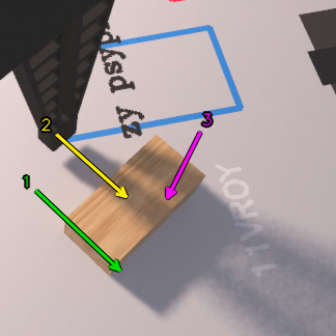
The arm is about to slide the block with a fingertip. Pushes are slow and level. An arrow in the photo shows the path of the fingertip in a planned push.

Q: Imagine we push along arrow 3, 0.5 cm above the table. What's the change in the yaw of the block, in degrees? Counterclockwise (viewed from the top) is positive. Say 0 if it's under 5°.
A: -9
